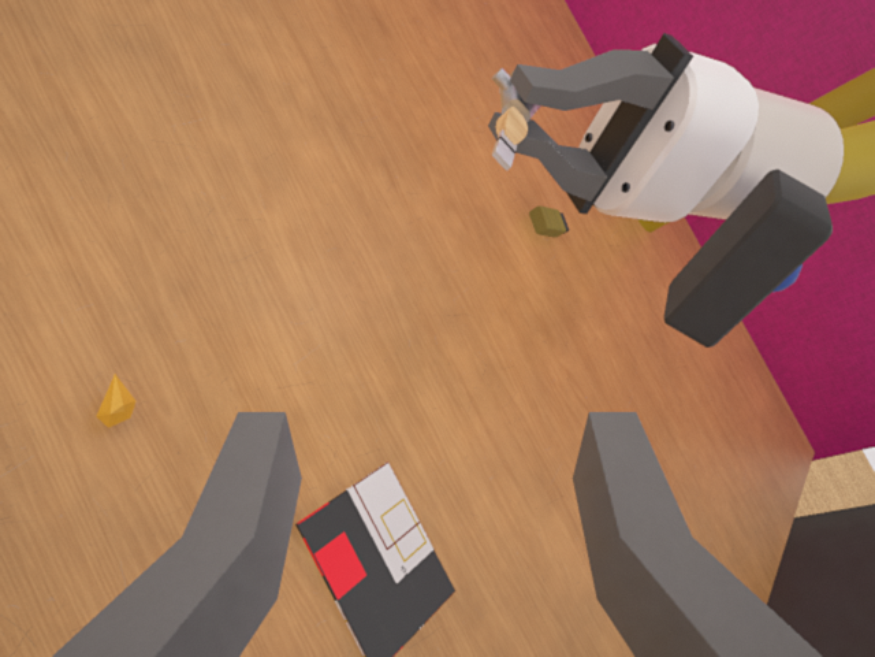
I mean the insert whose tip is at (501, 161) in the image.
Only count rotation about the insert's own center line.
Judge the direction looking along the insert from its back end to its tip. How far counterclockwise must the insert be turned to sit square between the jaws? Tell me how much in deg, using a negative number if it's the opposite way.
-22
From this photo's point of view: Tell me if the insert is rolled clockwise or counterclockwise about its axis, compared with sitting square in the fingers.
clockwise
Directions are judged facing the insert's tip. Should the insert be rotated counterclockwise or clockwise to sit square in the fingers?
counterclockwise
